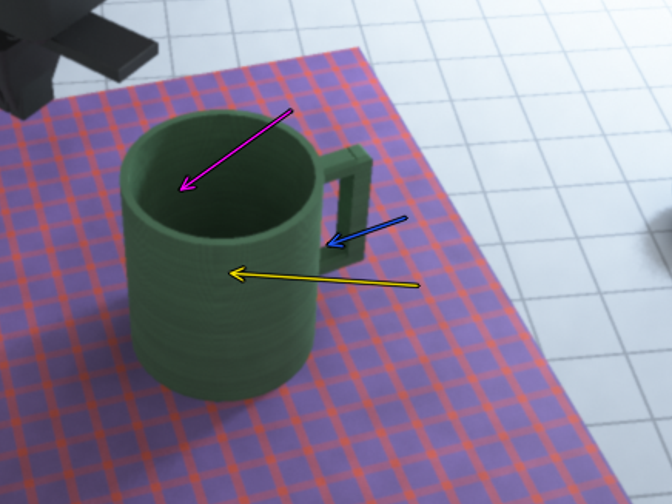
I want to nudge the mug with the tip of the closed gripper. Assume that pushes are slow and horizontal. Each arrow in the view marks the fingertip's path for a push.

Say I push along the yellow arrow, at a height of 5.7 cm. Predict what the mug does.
It slides, and turns clockwise by about 35° (seen from above).

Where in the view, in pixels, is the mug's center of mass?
(234, 263)

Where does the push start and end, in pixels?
From (417, 285) to (231, 273)
